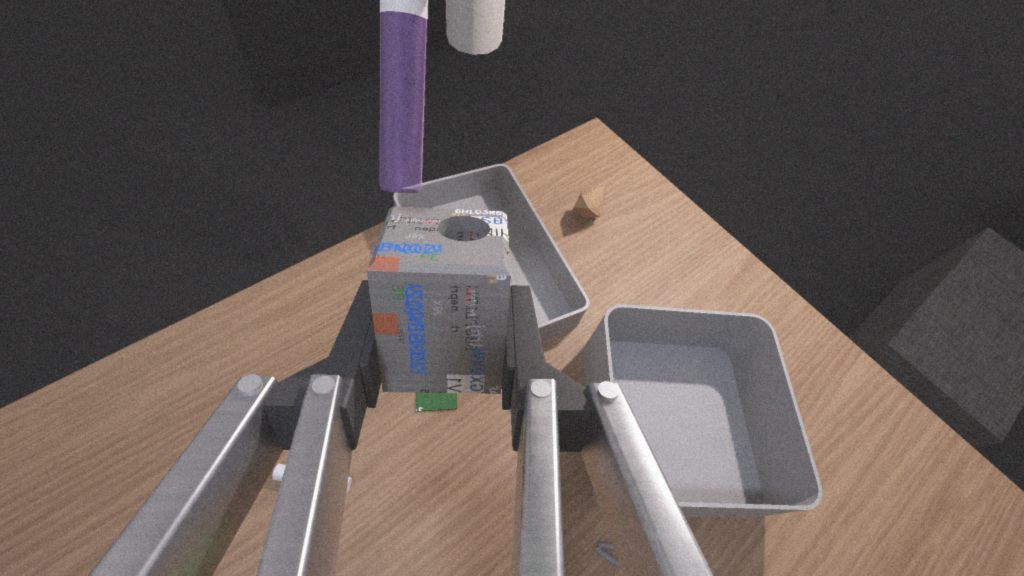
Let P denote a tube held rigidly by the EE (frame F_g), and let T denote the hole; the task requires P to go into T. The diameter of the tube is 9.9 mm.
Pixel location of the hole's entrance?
(464, 227)
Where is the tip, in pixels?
(400, 190)
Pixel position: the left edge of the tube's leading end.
(381, 189)
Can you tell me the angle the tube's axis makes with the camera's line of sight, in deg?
83
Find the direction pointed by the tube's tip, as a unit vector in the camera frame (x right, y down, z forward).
[-0.09, 0.95, 0.31]
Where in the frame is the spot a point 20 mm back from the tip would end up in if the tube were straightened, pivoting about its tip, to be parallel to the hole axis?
(394, 105)
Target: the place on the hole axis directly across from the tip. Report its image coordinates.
(464, 195)
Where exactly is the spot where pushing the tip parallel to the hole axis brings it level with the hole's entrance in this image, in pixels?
(403, 223)
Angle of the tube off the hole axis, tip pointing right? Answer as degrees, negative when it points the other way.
-4
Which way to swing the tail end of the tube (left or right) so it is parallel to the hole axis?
left
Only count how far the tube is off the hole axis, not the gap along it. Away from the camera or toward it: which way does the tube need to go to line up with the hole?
toward
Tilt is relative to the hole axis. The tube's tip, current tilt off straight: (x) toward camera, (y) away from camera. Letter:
x
